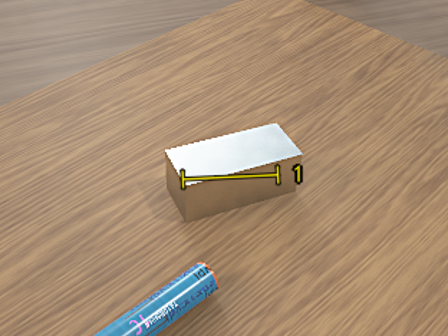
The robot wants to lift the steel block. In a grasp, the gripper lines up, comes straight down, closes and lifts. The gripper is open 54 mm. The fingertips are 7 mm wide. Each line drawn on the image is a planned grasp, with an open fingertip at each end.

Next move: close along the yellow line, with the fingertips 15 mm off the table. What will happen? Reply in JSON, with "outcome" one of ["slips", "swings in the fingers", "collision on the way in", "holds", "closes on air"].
{"outcome": "collision on the way in"}
